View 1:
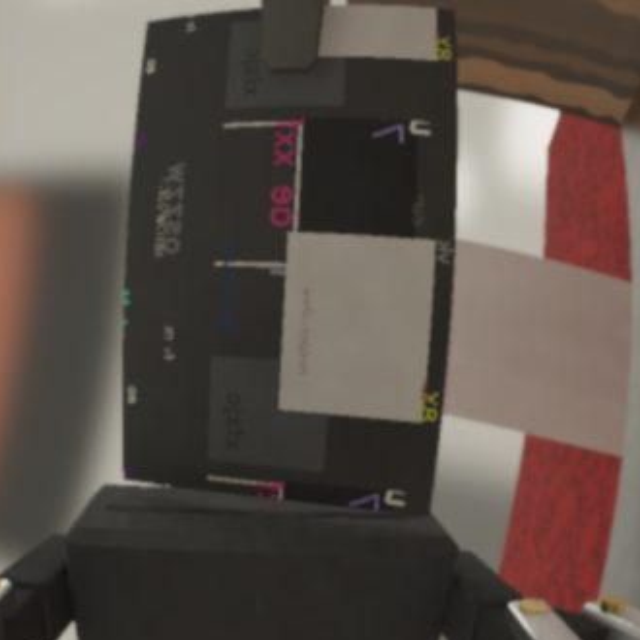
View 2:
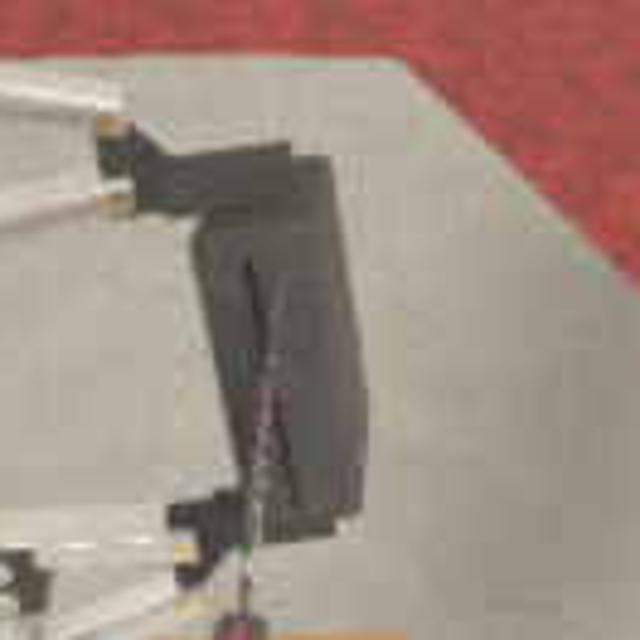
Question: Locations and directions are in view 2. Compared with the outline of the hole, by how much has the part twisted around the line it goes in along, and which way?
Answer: Clockwise, 15°.
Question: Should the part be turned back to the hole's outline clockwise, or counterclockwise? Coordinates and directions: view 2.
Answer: counterclockwise
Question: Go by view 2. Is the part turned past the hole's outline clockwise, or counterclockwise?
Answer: clockwise
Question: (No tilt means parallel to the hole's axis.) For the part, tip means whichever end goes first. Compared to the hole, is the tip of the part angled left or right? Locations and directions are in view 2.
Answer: Left.
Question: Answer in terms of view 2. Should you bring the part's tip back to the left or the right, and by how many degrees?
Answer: The right, 2°
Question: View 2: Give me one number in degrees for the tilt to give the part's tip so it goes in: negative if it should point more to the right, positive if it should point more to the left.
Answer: -2°
